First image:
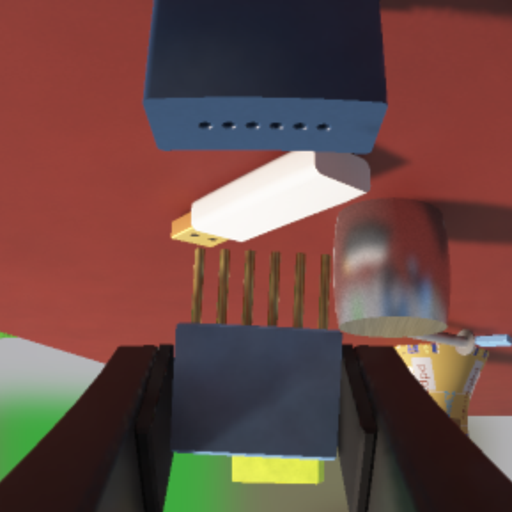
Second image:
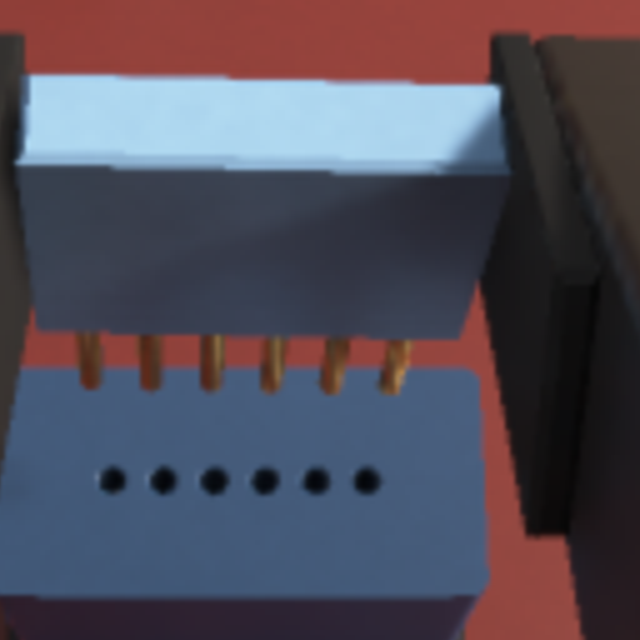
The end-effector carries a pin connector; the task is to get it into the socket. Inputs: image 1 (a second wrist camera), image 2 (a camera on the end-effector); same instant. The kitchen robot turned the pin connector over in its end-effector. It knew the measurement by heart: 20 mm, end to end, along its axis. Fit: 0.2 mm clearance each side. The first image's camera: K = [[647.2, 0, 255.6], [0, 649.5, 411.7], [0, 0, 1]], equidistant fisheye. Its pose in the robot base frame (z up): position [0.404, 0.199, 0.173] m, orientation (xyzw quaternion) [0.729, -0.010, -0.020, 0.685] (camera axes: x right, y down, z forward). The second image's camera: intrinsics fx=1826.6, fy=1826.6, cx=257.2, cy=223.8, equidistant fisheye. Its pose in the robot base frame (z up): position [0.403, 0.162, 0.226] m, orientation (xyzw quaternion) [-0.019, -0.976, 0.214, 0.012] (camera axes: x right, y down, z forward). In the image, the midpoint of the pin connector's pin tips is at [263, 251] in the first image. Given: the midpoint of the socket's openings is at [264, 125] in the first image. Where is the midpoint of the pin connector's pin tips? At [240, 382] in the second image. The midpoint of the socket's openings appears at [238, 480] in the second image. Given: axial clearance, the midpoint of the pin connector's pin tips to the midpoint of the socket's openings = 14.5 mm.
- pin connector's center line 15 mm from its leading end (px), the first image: [255, 400]
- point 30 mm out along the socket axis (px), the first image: [260, 405]
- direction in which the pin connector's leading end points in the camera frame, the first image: [0.05, -1.00, -0.03]
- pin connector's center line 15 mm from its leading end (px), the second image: [258, 203]
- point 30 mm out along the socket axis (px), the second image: [244, 230]
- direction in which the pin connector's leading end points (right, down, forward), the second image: [-0.05, 0.50, 0.87]
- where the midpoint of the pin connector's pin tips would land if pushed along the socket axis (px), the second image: [238, 481]
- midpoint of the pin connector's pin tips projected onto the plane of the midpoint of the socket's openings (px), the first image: [264, 125]

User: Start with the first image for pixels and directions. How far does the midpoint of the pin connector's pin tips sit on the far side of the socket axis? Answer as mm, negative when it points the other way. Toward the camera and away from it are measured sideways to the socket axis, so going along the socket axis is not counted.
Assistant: 0

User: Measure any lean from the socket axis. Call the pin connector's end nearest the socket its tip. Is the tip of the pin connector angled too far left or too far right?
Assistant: Too far right

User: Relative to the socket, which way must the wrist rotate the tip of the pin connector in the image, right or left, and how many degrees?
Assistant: Left, 2 degrees

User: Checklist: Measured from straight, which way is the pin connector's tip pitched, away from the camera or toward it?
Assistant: The tip is pitched 5° toward the camera.

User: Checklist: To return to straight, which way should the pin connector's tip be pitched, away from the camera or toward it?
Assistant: The tip should be pitched 5° away from the camera.

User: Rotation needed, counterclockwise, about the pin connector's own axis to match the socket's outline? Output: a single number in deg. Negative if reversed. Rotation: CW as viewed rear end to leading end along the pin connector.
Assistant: 0
